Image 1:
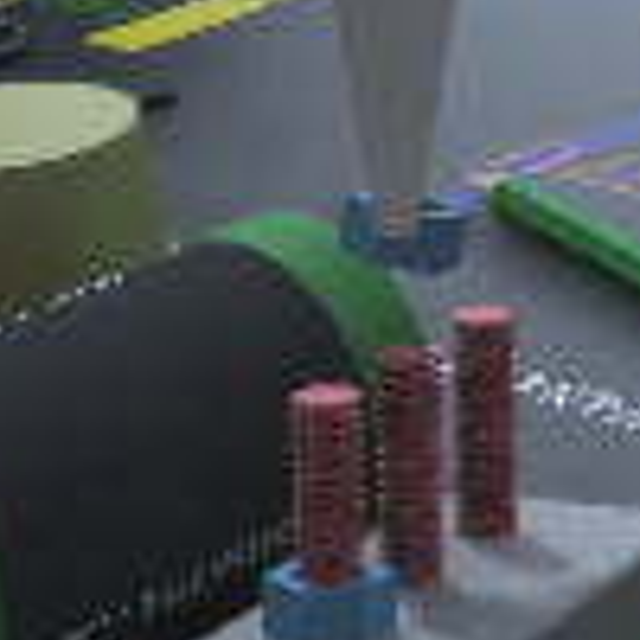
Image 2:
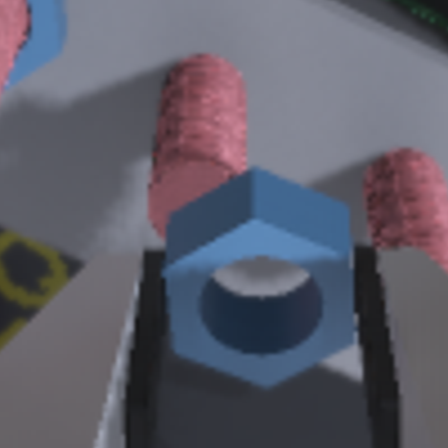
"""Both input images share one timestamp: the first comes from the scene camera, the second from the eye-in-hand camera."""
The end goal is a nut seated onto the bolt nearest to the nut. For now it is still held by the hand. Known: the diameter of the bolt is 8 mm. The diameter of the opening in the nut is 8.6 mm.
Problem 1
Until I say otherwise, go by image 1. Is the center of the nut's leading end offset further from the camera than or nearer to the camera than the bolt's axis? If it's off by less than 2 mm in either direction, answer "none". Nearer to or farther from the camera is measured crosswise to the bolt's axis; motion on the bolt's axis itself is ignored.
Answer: Further

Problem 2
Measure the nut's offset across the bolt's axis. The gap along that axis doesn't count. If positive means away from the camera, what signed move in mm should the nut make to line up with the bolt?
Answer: -5 mm

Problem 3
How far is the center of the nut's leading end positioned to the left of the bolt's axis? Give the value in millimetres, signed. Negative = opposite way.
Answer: 1

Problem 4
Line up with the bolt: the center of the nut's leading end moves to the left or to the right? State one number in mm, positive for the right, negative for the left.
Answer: 1
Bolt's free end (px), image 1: [409, 352]
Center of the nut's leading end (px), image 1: [398, 258]
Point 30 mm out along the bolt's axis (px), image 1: [405, 97]
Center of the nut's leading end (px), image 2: [261, 249]
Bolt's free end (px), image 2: [195, 208]
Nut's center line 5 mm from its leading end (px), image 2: [261, 291]
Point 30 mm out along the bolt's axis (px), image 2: [182, 401]
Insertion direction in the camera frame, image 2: [-0.01, -0.43, 0.90]
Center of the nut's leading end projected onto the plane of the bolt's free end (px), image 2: [259, 195]
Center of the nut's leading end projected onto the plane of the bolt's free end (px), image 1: [399, 342]

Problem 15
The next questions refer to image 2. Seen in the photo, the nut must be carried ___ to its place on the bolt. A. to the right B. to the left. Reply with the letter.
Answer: B
